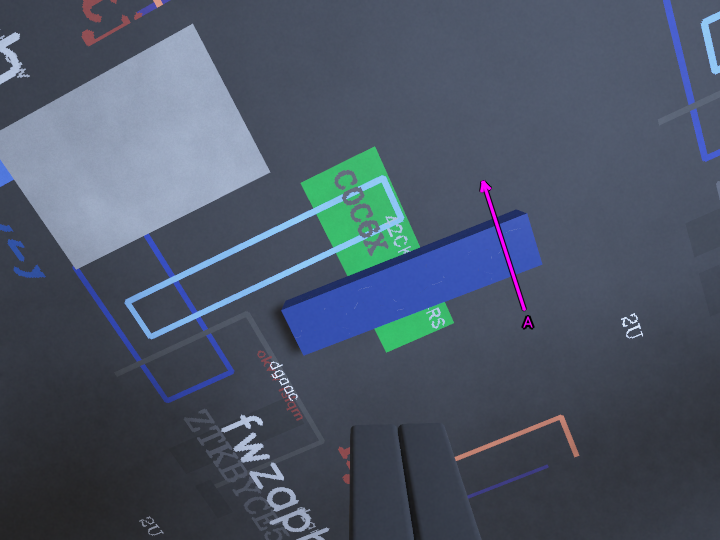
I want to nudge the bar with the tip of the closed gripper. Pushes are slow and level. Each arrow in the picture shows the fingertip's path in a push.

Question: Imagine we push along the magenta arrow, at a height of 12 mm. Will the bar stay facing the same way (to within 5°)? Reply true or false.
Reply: false
